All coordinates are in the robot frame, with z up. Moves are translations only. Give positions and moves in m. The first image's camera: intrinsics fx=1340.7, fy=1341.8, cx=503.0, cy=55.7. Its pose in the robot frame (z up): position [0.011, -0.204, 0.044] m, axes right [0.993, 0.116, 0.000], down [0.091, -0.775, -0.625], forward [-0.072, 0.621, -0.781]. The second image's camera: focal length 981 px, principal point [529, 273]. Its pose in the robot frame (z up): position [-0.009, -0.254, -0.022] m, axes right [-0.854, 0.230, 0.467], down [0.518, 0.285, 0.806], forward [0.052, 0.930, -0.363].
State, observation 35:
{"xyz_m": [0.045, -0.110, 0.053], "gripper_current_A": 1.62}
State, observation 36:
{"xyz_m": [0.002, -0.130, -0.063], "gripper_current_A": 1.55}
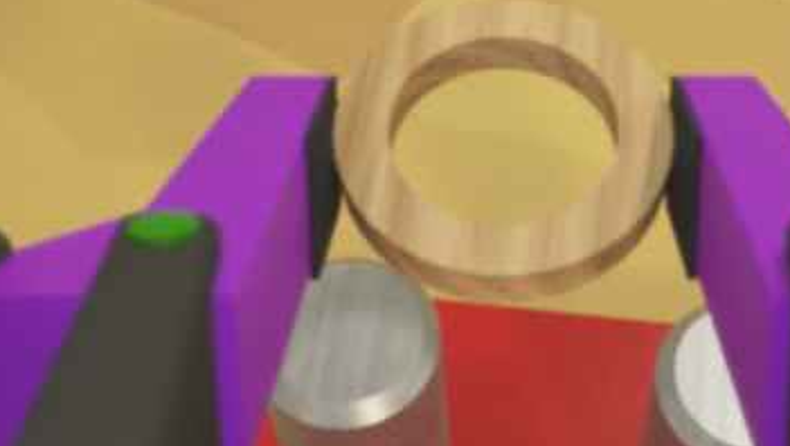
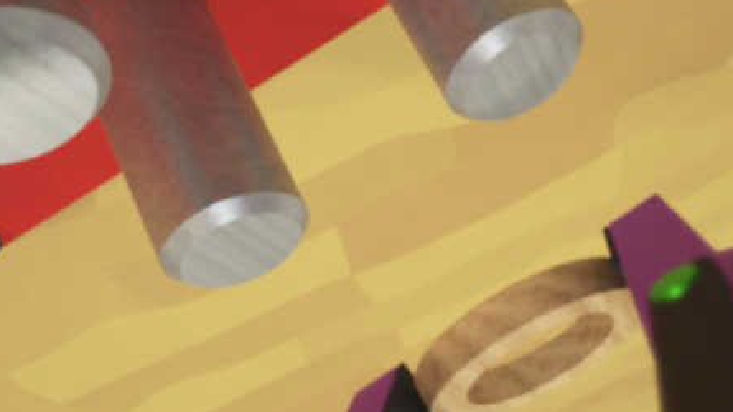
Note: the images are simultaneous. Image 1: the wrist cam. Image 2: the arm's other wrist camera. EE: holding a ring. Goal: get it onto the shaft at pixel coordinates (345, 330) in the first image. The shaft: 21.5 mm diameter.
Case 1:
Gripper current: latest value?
1.55 A
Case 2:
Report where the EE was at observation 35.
[0.045, -0.110, 0.053]
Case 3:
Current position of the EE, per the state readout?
[0.002, -0.130, -0.063]
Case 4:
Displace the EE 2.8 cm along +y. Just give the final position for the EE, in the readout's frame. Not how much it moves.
[0.002, -0.102, -0.063]
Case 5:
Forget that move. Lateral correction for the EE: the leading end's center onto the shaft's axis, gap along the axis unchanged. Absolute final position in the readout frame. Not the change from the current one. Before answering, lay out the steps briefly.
Now at [0.002, -0.130, -0.063]
Move by [-0.017, -0.006, 0.000]
x: 0.002 - 0.017 = -0.015
y: -0.130 - 0.006 = -0.136
z: -0.063 + 0.000 = -0.063
=> [-0.015, -0.136, -0.063]
